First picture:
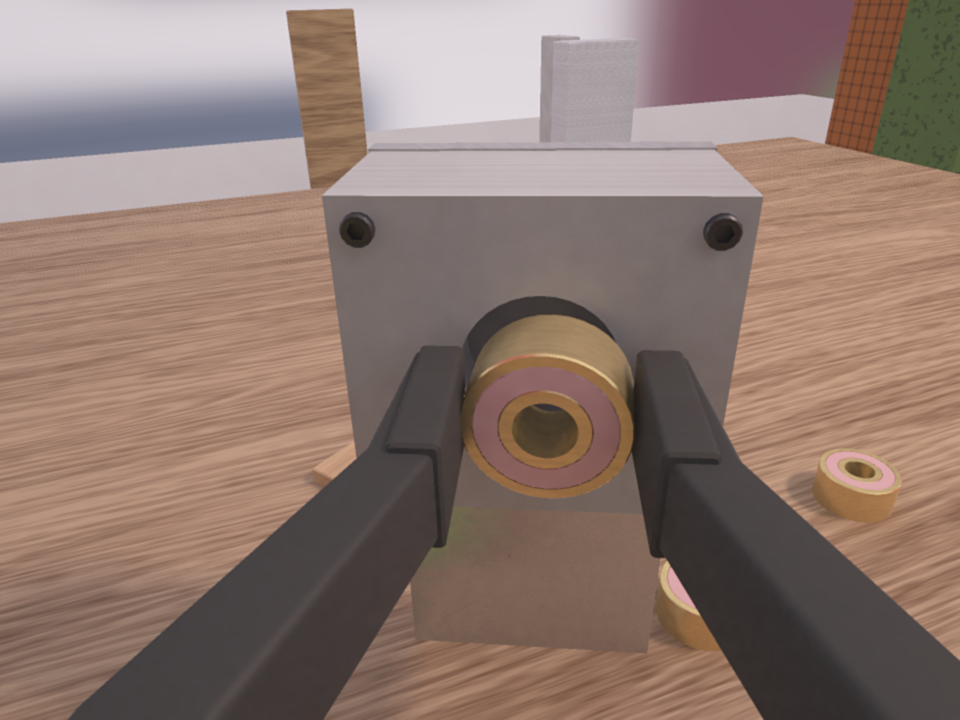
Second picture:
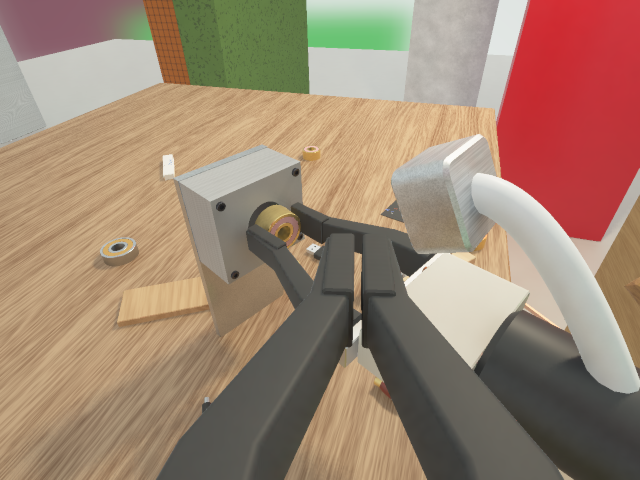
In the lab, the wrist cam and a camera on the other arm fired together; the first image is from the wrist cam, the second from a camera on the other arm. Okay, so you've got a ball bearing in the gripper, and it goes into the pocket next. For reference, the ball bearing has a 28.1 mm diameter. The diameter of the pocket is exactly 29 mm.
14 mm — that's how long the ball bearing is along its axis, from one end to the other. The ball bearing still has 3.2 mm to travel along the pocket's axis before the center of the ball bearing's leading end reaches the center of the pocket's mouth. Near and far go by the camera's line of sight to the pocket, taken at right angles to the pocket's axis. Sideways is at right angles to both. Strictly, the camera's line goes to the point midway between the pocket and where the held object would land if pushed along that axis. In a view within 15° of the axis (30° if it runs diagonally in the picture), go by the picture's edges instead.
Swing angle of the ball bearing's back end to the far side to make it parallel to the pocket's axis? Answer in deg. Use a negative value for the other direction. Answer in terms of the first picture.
-1

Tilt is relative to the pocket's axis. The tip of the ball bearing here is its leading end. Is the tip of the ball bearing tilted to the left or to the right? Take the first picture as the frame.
The tip is tilted to the right.

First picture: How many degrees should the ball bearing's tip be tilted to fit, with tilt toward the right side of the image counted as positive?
-5°

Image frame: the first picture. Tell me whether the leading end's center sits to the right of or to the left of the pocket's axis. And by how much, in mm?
Right, 2.2 mm

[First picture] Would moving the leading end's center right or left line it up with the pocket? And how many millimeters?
Left, 2.2 mm

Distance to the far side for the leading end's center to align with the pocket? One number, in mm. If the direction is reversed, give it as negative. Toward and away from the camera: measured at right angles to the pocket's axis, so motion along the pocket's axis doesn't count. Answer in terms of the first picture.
-1.5
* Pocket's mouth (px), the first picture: [539, 370]
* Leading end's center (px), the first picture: [551, 386]
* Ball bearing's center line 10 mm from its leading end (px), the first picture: [546, 418]
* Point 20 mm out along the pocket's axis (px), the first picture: [538, 433]
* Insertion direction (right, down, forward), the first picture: [0.09, -0.47, 0.88]
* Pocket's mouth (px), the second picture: [265, 221]
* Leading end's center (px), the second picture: [271, 224]
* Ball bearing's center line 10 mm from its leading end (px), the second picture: [280, 230]
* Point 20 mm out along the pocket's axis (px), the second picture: [285, 233]
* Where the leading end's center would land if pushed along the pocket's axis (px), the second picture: [268, 222]
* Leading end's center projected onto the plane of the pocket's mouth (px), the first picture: [551, 377]

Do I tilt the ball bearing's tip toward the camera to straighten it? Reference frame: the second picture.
Yes.

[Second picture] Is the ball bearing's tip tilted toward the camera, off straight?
No.
